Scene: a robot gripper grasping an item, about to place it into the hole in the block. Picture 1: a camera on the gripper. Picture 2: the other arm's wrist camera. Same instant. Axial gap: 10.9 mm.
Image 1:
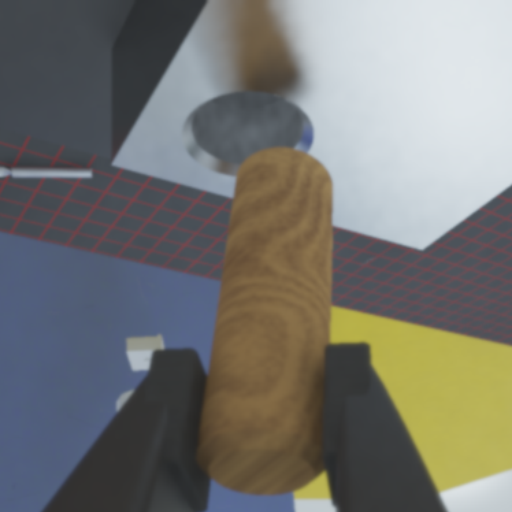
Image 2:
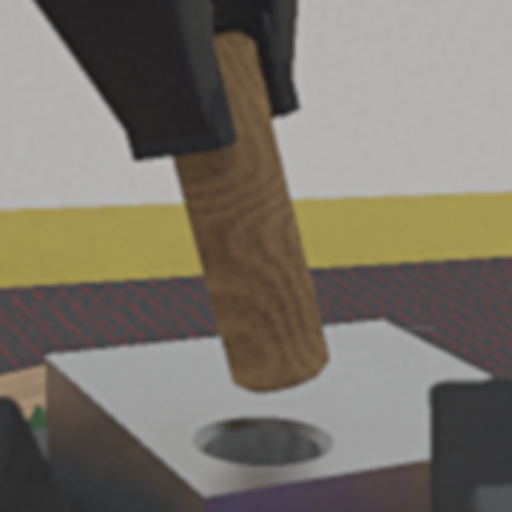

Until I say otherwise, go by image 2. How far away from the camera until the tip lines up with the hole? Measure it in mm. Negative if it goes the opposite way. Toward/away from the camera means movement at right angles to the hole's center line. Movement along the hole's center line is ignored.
-5.5
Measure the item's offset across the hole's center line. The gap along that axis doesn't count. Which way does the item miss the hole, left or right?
right
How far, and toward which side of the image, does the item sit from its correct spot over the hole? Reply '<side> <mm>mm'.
right 3.4mm
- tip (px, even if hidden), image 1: [285, 180]
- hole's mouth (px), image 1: [249, 137]
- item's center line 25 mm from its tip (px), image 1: [278, 272]
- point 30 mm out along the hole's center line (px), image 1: [260, 265]
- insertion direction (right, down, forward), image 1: [-0.14, -0.92, 0.37]
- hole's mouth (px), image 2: [263, 440]
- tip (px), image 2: [283, 378]
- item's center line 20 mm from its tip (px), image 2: [258, 280]
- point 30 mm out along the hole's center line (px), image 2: [268, 288]
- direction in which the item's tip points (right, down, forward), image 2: [0.20, 0.92, 0.33]
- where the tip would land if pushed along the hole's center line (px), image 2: [281, 430]
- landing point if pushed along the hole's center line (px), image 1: [280, 136]
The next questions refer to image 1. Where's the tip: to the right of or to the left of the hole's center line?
right
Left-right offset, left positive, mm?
-6.4 mm
